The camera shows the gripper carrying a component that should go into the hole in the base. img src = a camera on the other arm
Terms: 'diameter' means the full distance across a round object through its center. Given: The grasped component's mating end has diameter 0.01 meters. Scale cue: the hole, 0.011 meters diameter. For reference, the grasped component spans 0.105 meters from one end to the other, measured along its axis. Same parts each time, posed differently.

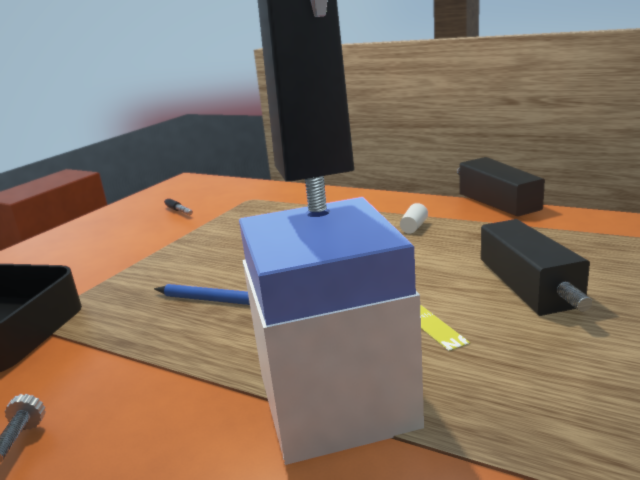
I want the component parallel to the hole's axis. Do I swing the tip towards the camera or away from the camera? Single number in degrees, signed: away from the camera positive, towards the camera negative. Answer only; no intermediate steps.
0
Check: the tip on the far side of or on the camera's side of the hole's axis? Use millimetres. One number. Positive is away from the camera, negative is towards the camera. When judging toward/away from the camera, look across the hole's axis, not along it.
0.0
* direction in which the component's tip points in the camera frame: [0.10, 0.91, 0.40]

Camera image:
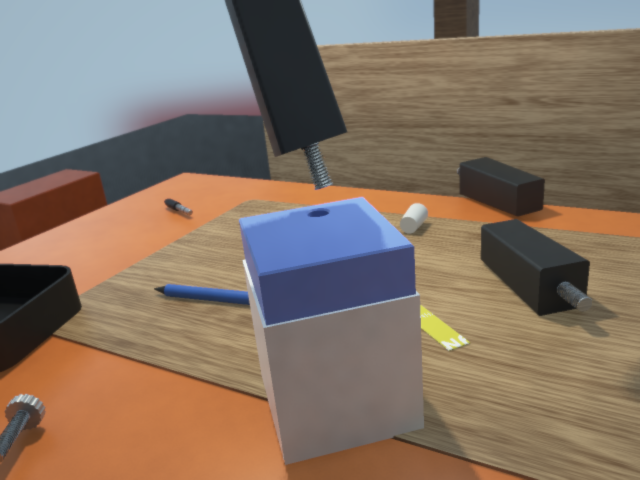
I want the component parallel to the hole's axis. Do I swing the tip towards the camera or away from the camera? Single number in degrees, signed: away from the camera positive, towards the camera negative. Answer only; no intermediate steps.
+13
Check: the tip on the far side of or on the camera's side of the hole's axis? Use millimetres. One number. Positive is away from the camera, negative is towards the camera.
+2.2
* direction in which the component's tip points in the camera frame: [0.32, 0.93, 0.17]

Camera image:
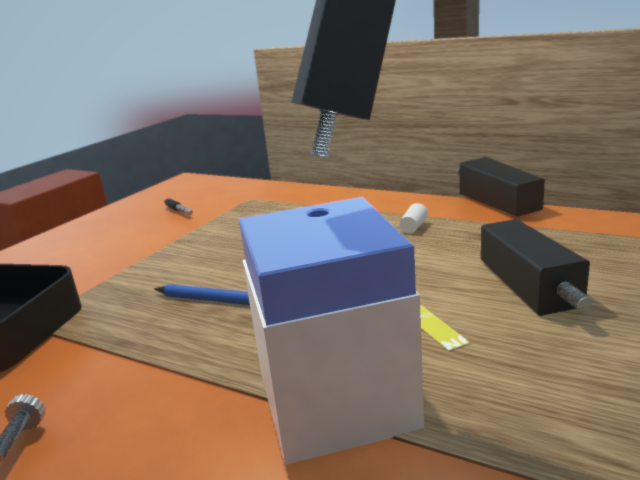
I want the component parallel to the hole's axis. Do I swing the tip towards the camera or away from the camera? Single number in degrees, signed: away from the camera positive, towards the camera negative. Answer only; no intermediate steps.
+11
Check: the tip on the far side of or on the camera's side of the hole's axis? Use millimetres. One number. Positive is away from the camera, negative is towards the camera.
+2.8
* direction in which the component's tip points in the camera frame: [-0.23, 0.95, 0.21]

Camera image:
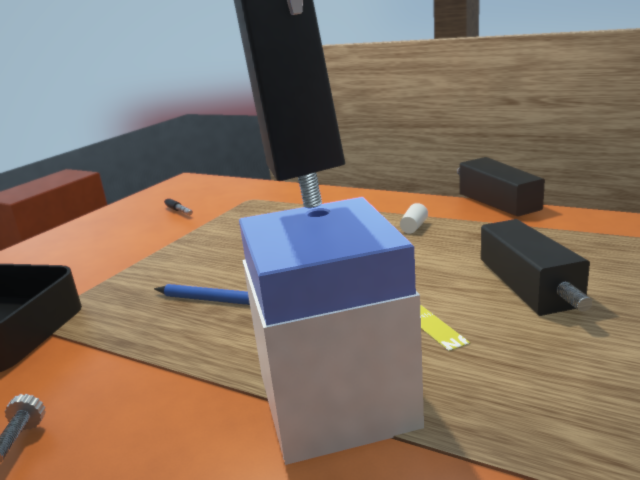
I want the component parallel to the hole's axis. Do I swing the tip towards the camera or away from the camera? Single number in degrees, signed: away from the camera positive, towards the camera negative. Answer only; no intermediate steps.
-2
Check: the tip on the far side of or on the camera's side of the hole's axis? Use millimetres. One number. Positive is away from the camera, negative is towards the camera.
+1.4
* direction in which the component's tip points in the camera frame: [0.18, 0.88, 0.43]

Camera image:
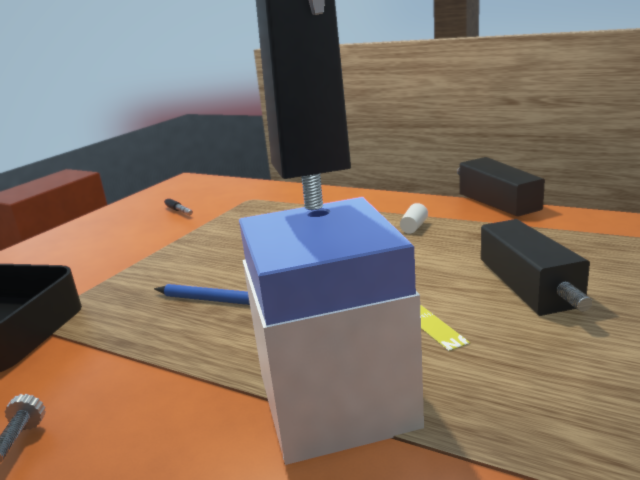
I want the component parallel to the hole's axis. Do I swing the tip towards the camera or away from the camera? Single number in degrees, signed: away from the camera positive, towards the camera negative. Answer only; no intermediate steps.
0
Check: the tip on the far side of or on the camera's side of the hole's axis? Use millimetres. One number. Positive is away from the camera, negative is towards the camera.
+1.1
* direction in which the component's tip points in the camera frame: [0.09, 0.91, 0.40]
